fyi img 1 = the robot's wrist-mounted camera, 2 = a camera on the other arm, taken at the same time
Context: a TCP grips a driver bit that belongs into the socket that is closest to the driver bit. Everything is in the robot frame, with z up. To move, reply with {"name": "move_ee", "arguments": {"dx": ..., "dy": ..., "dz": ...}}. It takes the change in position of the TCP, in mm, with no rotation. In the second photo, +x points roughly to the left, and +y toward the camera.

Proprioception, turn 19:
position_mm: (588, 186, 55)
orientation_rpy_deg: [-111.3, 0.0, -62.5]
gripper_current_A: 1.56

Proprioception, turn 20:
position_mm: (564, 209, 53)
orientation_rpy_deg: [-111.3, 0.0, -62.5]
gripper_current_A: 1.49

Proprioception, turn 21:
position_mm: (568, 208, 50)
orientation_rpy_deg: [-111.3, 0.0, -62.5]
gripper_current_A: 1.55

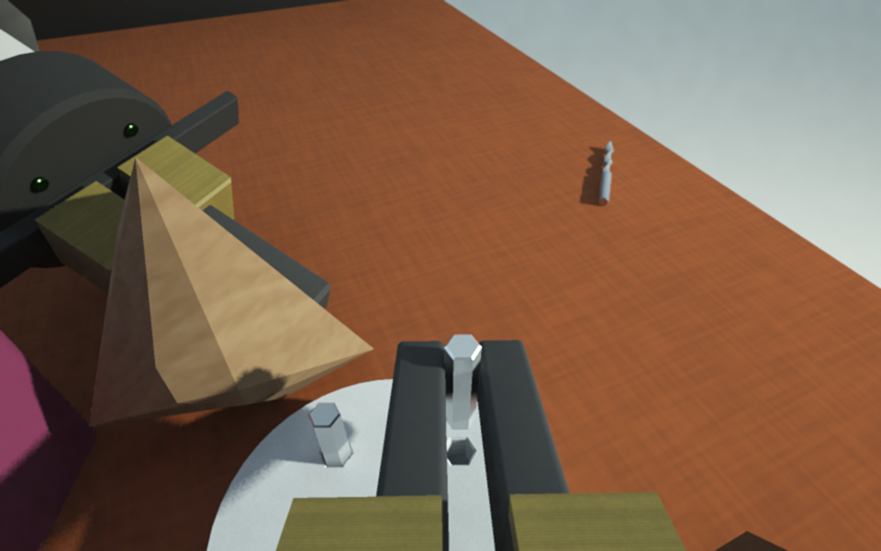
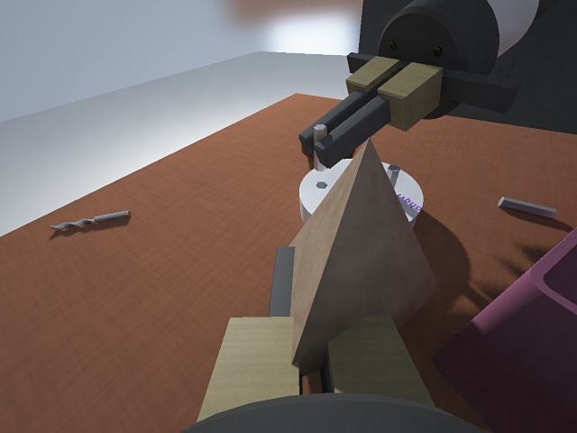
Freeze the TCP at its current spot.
{"name": "move_ee", "arguments": {"dx": 0, "dy": 0, "dz": 0}}
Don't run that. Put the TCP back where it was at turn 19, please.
{"name": "move_ee", "arguments": {"dx": 20, "dy": -22, "dz": 5}}
